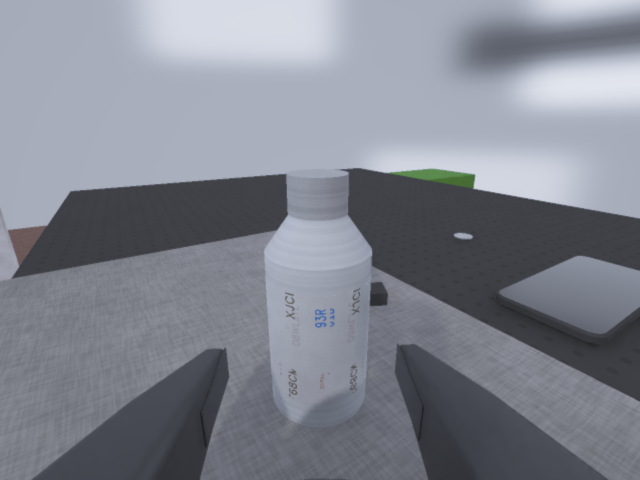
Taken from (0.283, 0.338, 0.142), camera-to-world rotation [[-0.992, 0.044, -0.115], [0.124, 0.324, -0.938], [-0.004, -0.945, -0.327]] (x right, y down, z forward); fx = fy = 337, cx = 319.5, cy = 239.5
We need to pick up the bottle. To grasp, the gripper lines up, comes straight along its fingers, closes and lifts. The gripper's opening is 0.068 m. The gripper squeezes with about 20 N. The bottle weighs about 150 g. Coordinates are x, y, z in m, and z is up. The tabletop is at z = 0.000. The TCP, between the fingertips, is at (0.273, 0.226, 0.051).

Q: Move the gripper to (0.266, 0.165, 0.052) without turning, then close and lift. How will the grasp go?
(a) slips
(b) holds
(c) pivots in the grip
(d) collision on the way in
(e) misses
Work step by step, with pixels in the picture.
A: Open fingertips: (254, 289) and (372, 287)
Their height above the table: 0.052 m
Way in: clear.
The fingers overlap it by 0.047 m from their tips.
Width at the pads: 0.051 m
Once gripped, the pads press on it head-on.
Weight: about 150 g
Center of mass: (318, 309)
The pads can hold that.
Answer: b

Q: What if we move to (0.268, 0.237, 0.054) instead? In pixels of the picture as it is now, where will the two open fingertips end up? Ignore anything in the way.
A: (237, 376) and (420, 371)

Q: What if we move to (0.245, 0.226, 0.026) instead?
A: (299, 403) and (453, 399)
